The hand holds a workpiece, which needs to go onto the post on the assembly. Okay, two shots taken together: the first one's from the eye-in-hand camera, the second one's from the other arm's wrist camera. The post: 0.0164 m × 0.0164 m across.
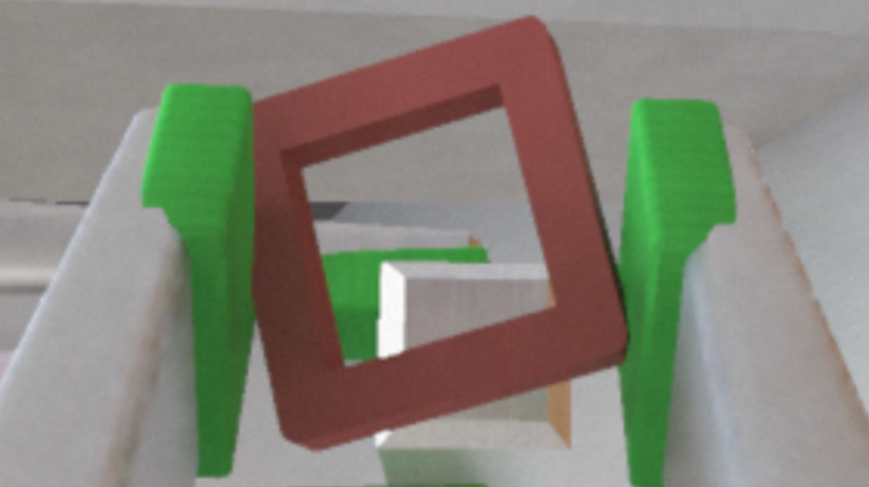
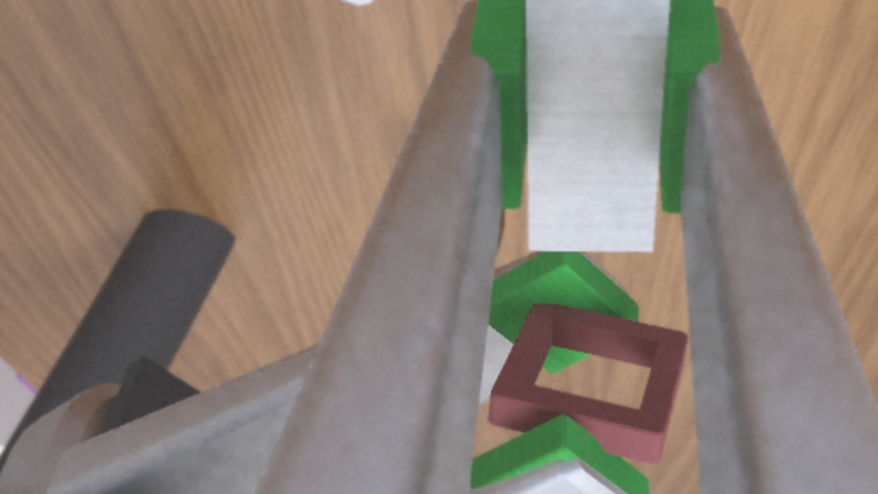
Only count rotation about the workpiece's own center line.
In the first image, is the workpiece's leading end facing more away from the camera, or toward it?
away
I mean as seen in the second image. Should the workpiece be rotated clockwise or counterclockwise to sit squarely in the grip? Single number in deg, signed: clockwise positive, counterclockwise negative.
-15.2
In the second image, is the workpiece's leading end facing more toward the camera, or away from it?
toward
